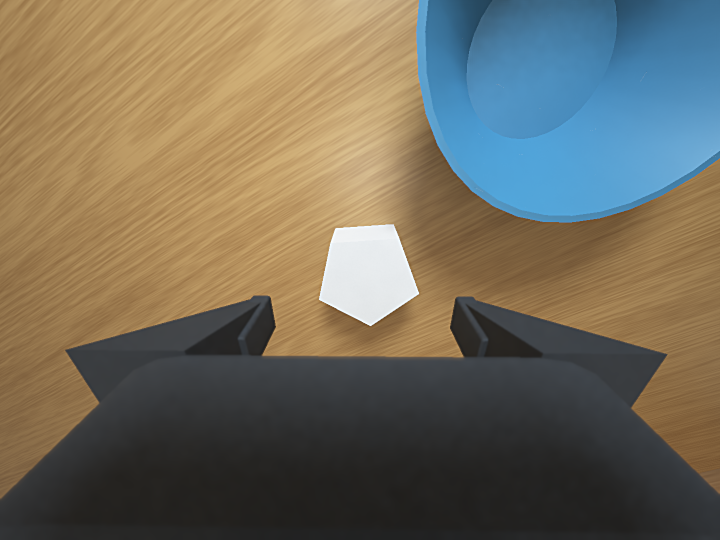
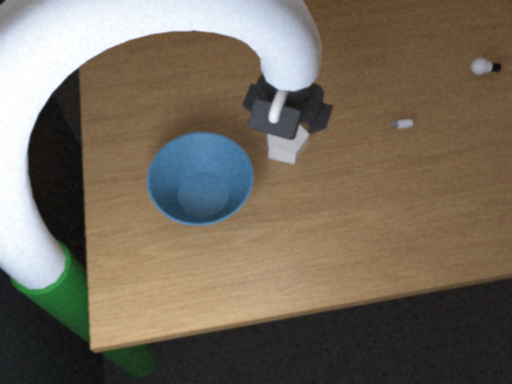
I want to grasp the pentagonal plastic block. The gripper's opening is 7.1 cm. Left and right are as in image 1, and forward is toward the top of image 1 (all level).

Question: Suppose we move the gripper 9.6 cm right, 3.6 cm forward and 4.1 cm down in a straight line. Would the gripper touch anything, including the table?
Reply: No.
